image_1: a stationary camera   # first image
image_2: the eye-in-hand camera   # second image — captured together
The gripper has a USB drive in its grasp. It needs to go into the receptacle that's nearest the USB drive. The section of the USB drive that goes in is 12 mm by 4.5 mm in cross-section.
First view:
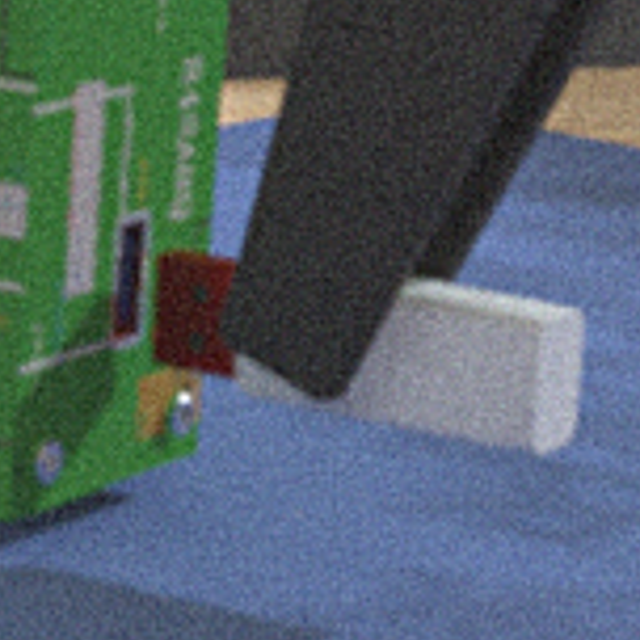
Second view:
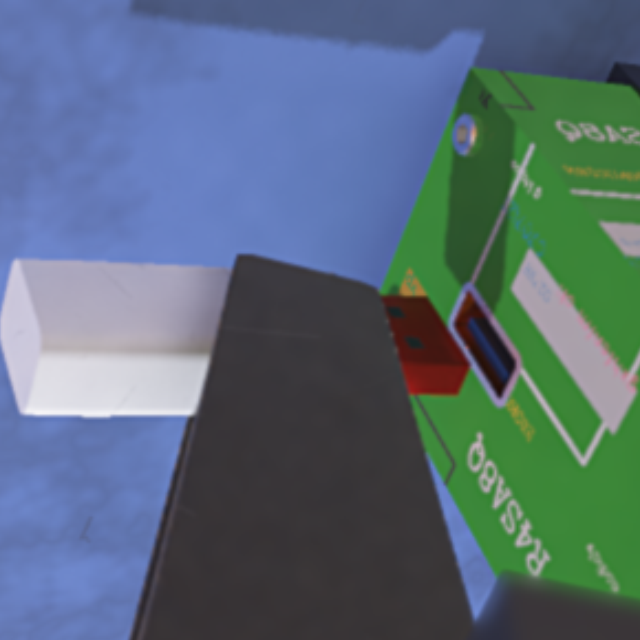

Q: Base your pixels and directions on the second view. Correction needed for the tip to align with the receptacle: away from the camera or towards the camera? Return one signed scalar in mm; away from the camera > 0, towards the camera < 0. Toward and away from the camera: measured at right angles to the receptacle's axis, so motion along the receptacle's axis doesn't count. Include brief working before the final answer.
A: The second view: tip at [443, 344], receptacle at [484, 343]
The first view: tip at [163, 305], receptacle at [129, 280]
Let g be the gap along the axis, d the offset away from the second view's camera, and s the offset downward in the second view
s ≈ 0.2 mm
In the second view it looks 4.3 mm out along the axis: 0.84 g + 0.54 d = 4.3
In the first view it looks 1.9 mm across the axis (down is positive): 0.6 d - 0.8 s = 1.9
Solving: g = 2.9 mm, d = 3.4 mm
Final answer: -3.4

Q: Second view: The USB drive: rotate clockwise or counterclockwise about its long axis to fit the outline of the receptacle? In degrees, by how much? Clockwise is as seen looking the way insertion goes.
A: clockwise, 1 degree

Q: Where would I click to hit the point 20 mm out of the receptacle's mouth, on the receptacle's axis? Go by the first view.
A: [294, 312]

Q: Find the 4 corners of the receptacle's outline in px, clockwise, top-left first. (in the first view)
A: [120, 225], [146, 218], [138, 335], [113, 343]

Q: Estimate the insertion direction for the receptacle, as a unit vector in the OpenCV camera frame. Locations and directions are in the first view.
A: [-0.86, -0.18, 0.48]

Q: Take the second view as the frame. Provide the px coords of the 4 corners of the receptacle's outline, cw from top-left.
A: [468, 287], [518, 363], [500, 402], [451, 325]

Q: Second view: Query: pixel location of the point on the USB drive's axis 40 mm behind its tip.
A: [87, 336]

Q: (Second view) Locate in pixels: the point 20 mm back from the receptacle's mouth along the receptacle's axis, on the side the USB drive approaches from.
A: [316, 339]

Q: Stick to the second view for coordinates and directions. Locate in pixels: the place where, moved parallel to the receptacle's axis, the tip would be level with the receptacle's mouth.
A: [466, 345]

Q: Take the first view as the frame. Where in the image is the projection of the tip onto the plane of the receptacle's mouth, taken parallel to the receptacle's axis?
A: [139, 300]
